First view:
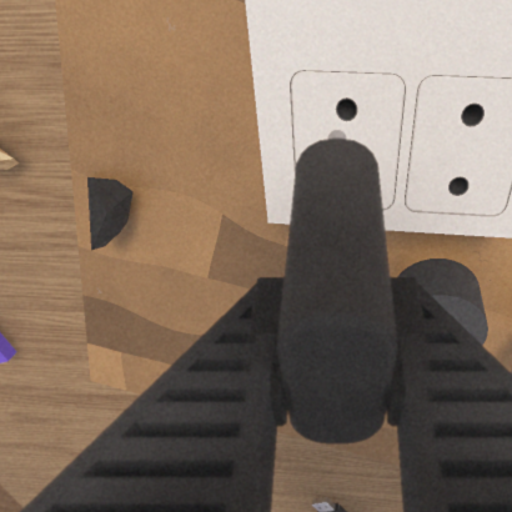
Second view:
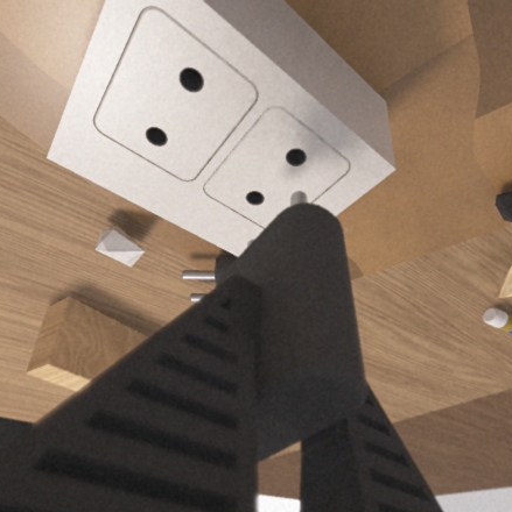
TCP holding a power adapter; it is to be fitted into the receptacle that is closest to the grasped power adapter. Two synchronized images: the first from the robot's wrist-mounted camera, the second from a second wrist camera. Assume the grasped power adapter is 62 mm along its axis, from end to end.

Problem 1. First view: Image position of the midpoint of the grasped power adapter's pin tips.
(337, 174)

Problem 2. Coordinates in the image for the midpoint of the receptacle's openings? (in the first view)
(345, 146)

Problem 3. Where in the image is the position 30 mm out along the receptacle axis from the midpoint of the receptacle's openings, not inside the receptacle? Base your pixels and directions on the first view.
(333, 195)

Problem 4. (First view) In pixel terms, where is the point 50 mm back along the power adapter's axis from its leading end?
(337, 335)

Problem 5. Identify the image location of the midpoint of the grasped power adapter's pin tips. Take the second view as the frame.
(275, 222)

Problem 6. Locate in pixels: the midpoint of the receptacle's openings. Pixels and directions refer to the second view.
(274, 179)

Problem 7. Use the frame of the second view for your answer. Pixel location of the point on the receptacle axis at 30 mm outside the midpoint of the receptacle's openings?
(270, 260)

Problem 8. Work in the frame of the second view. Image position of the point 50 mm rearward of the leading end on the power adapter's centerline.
(273, 371)

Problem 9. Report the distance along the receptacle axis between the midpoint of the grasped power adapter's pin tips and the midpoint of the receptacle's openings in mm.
16.8 mm

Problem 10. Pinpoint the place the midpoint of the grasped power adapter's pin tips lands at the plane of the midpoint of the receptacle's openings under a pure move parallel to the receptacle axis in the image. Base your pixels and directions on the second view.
(277, 178)

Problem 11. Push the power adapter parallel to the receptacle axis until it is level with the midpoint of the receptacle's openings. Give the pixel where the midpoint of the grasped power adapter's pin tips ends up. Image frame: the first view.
(343, 149)

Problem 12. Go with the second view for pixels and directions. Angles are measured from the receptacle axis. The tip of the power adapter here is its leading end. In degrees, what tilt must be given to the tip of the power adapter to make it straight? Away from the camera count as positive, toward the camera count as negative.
-11°

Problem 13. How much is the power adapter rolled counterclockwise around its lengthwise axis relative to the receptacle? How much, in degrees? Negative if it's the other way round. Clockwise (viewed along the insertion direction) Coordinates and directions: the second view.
0

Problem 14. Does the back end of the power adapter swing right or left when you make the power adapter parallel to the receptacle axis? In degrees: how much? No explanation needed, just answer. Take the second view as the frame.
Left, 1°
